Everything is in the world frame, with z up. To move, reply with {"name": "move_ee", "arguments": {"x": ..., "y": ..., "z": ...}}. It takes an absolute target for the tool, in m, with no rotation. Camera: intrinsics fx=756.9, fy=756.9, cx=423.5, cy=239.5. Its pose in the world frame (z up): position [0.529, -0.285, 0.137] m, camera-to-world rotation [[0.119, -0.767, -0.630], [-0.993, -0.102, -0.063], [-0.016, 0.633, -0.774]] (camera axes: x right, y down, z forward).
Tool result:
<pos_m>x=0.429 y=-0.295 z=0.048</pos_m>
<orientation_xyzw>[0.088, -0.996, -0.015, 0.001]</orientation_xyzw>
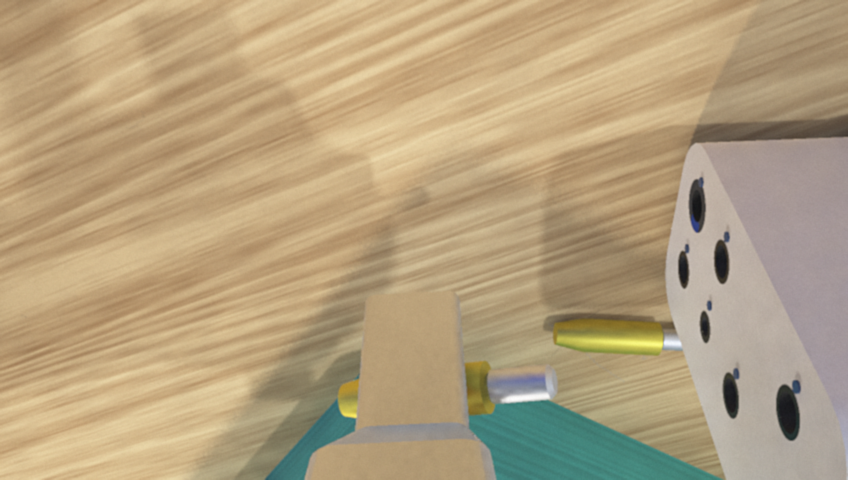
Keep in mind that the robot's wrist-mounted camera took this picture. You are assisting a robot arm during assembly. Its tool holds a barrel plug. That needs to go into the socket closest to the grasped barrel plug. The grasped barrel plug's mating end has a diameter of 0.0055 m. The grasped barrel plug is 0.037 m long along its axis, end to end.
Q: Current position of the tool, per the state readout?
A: x=0.429 y=-0.295 z=0.048
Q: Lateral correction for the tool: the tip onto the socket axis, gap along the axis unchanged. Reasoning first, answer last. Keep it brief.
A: Now at x=0.429 y=-0.295 z=0.048
Move by x=-0.001 y=0.000 z=0.006
x: 0.429 - 0.001 = 0.428
y: -0.295 + 0.000 = -0.295
z: 0.048 + 0.006 = 0.054
=> {"name": "move_ee", "arguments": {"x": 0.428, "y": -0.295, "z": 0.054}}
